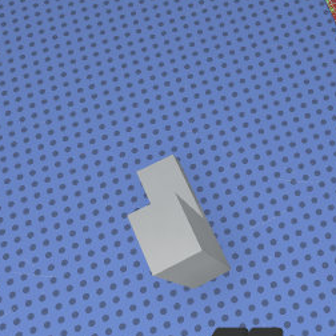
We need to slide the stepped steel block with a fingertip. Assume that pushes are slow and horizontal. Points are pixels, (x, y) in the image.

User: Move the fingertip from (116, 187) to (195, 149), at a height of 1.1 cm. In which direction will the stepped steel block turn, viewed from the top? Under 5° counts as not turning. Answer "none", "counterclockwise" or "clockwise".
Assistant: clockwise
